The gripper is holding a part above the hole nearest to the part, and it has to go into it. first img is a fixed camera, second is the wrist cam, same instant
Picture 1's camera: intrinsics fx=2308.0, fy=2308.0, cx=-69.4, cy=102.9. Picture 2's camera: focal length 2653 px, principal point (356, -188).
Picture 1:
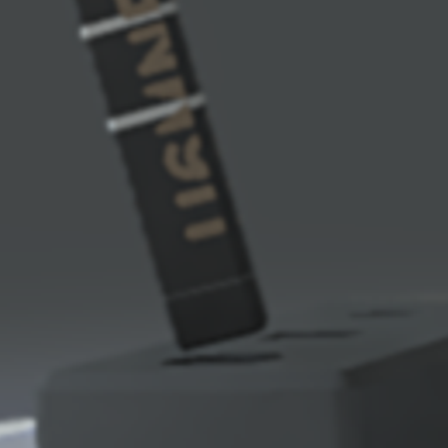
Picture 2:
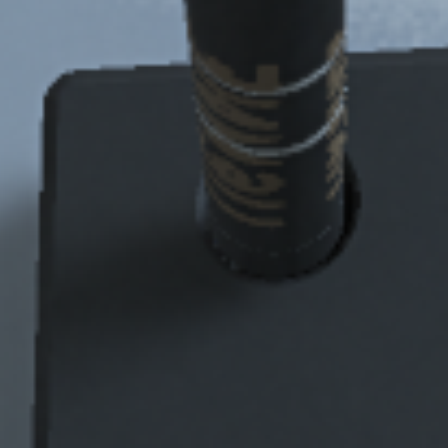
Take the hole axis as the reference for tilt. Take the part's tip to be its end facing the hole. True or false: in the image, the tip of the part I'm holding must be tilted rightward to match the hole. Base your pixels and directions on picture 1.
False
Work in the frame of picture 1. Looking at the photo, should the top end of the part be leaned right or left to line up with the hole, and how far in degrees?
Right, 12°
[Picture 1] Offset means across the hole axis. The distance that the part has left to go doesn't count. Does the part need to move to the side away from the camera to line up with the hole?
No
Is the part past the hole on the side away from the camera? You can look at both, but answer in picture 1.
Yes
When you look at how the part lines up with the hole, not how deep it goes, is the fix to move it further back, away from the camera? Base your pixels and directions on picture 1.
No
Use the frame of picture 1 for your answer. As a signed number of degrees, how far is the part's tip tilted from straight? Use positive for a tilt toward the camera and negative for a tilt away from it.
-3°
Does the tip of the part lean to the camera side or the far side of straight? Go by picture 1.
It leans to the far side, by 3°.
